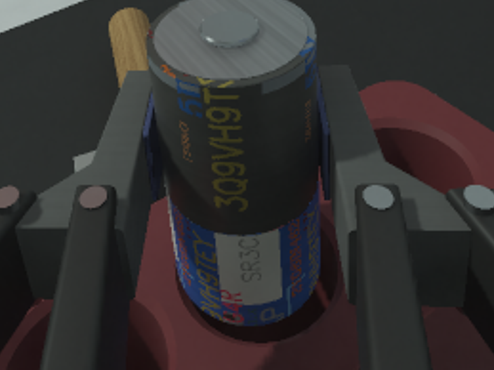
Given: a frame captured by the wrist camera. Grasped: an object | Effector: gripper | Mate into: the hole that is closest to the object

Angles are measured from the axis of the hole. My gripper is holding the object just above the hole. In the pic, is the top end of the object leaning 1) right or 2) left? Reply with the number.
1

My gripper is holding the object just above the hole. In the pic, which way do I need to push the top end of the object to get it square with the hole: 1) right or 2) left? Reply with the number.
2

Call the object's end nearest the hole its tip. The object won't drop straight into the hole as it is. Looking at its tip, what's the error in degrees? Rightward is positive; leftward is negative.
-4°

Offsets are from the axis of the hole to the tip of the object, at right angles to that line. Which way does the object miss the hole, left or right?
left

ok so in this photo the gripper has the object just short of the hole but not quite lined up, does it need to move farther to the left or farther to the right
farther to the right

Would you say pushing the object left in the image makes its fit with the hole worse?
Yes
